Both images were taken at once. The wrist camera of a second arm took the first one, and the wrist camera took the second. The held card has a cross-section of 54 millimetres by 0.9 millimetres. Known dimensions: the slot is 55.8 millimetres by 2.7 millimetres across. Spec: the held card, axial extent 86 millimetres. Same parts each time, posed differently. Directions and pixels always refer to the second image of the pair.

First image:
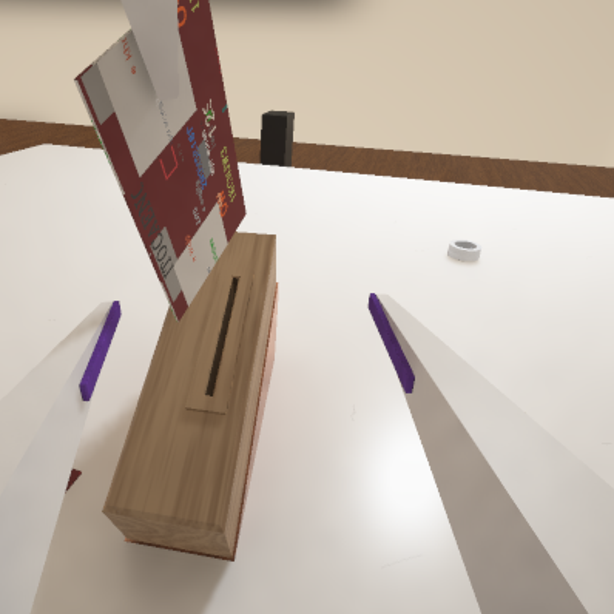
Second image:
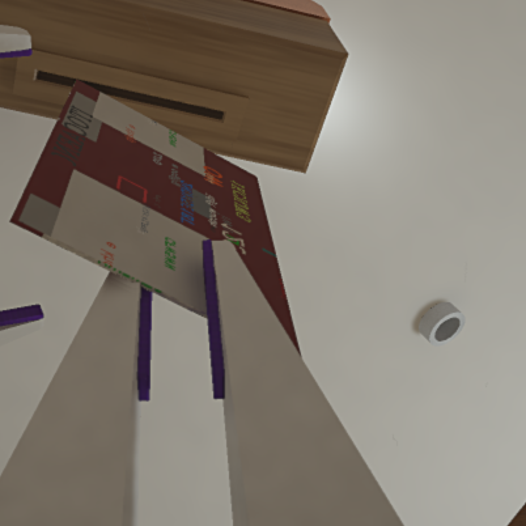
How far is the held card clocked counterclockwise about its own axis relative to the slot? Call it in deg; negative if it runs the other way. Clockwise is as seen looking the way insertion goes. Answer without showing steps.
-16
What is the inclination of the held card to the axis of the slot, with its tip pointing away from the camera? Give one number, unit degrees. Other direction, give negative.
+5
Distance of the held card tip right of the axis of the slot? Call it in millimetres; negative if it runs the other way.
+10.7
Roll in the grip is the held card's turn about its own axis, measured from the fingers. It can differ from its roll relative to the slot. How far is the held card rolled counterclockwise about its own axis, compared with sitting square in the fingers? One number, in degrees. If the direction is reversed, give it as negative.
-31
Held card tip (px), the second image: [168, 130]
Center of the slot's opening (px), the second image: [131, 96]

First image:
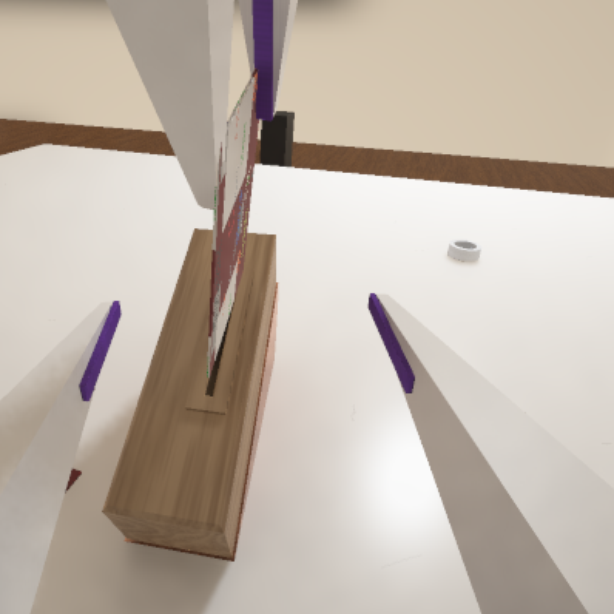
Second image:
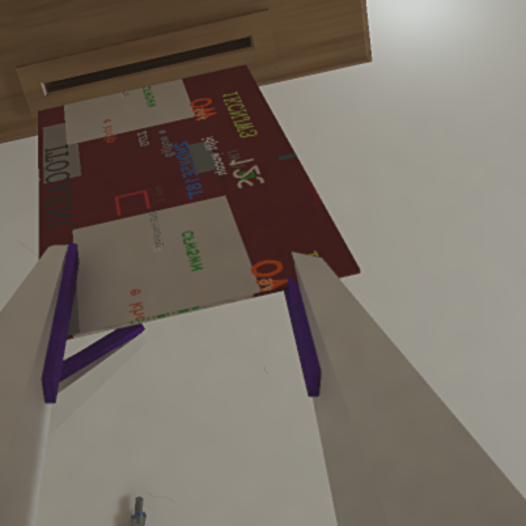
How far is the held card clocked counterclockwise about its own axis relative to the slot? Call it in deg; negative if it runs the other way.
-3
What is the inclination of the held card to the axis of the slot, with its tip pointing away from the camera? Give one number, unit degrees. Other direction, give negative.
-4
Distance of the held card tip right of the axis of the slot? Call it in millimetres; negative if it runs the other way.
-0.7
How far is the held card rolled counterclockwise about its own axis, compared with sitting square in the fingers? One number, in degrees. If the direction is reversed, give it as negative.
+8
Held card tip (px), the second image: [142, 89]
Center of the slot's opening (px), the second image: [146, 66]

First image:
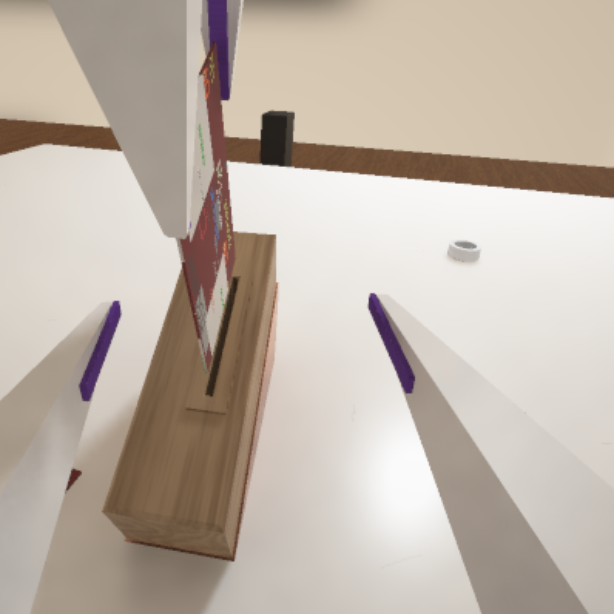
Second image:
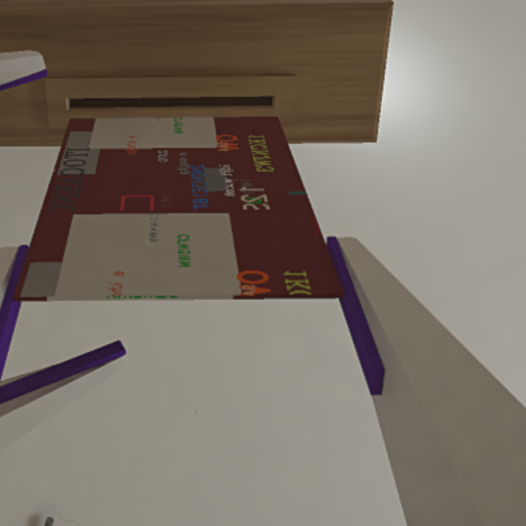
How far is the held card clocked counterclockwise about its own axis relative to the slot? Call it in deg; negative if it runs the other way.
0
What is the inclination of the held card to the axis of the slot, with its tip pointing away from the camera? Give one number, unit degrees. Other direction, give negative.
0
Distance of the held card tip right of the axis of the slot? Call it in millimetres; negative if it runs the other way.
+0.7
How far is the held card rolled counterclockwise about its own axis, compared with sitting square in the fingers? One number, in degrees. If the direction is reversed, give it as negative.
-1
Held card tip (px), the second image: [173, 118]
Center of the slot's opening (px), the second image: [170, 102]
